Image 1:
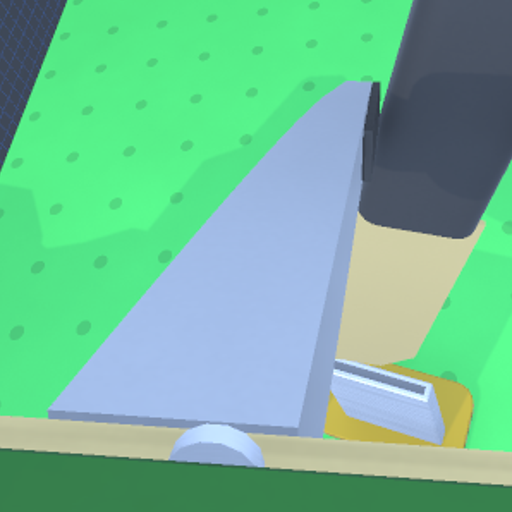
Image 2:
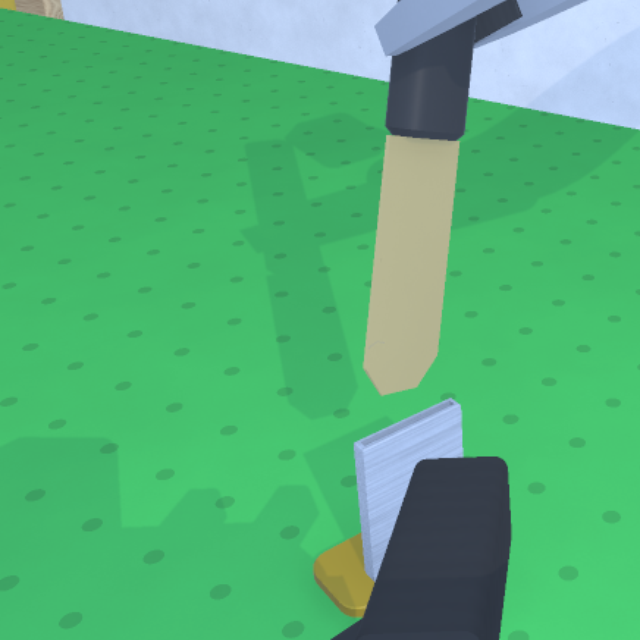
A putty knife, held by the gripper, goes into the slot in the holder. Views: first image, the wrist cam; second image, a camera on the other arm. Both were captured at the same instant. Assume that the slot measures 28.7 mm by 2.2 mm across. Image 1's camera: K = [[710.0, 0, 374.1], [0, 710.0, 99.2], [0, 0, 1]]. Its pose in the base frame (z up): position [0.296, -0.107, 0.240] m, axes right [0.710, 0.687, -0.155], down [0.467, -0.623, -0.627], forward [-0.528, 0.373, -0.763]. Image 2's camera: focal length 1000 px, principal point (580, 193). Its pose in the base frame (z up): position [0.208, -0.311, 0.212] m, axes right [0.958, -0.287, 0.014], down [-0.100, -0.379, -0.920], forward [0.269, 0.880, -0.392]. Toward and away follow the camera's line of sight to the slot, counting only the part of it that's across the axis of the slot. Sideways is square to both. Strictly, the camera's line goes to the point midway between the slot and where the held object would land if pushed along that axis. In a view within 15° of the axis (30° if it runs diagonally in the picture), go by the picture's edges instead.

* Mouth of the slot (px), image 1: (373, 376)
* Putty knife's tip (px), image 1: (354, 360)
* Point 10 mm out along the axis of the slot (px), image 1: (367, 363)
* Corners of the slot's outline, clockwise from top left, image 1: (326, 357), (425, 386), (423, 395), (323, 365)
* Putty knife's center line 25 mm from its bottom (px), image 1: (373, 315)
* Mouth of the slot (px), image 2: (408, 422)
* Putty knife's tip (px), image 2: (398, 391)
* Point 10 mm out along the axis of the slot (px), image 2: (406, 391)
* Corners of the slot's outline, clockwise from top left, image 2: (360, 442), (449, 400), (454, 403), (364, 446)
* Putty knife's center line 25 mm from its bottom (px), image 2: (408, 298)
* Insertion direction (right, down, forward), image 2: [-0.01, 0.92, 0.39]
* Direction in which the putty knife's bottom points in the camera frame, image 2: [-0.11, 0.99, 0.06]
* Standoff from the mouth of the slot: 11.8 mm
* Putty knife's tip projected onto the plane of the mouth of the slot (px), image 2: (401, 428)
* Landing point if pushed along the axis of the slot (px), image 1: (362, 375)

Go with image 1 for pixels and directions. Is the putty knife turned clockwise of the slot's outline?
No.

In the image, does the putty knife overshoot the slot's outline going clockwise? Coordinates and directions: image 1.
No.

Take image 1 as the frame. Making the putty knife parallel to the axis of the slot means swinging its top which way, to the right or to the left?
Left

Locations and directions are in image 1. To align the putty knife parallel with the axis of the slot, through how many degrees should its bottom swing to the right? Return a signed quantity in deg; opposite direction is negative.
20

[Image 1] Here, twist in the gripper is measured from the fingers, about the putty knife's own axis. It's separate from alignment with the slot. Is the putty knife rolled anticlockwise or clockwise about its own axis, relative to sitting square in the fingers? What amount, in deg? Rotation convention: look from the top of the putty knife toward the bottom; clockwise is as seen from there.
0°

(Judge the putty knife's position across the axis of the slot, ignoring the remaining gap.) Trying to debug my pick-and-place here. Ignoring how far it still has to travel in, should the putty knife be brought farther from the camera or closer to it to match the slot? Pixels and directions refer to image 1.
Closer

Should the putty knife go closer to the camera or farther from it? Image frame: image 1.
Closer
